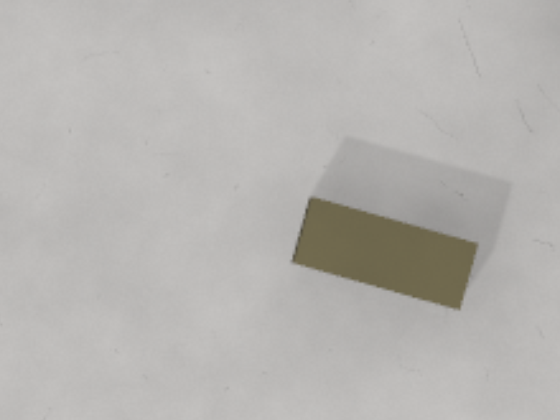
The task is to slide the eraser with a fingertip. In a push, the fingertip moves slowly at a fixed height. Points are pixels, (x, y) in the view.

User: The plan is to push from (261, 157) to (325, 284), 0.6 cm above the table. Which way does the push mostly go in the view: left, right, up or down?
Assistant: down

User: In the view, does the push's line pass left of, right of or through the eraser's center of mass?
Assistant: Left of it

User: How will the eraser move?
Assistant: It slides, and turns counterclockwise by about 30° (seen from above).
